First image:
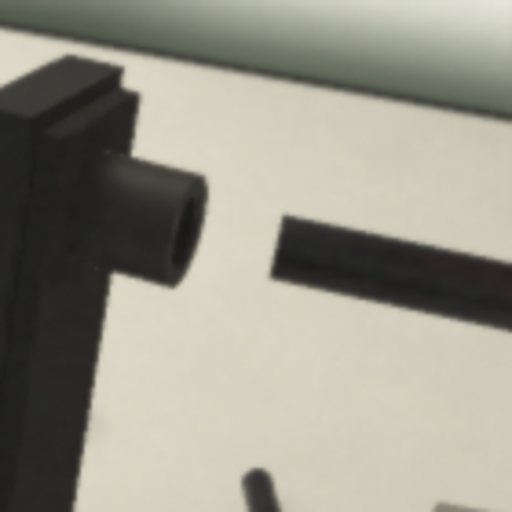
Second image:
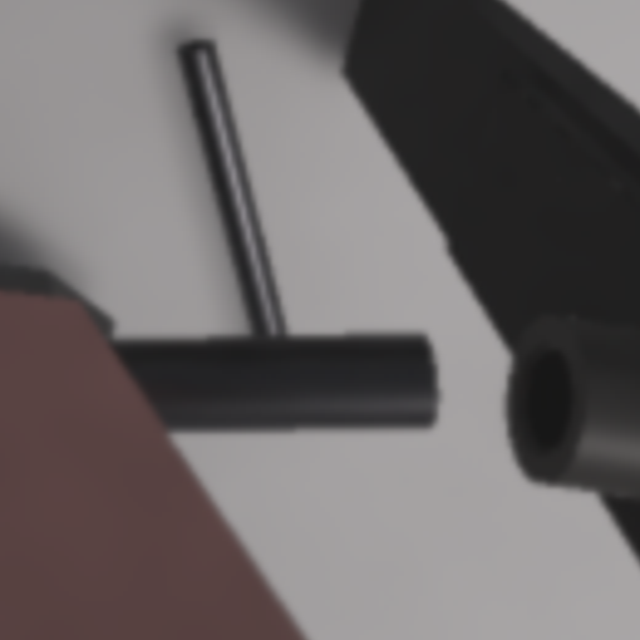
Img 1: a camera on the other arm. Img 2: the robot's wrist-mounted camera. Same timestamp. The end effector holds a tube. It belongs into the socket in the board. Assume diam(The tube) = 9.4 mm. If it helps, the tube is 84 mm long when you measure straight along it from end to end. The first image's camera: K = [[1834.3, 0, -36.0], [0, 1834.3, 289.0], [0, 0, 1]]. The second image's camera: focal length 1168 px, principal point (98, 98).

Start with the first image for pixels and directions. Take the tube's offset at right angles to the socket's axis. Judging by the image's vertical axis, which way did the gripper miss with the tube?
Up
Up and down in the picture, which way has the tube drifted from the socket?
Up
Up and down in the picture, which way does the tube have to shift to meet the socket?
Down
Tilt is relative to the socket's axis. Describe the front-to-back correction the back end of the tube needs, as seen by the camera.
Leaning toward the camera
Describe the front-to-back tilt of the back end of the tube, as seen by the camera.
Leaning away from the camera
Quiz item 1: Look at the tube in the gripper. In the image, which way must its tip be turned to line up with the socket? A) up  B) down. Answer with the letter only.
A
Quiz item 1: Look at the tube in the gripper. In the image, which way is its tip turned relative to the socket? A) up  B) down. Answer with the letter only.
B
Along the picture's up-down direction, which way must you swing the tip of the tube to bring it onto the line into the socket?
Upward
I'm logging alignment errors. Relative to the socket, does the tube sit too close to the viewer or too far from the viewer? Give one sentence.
It sits too close to the viewer.
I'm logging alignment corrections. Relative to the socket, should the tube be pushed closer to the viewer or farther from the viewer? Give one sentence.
It should be pushed farther from the viewer.
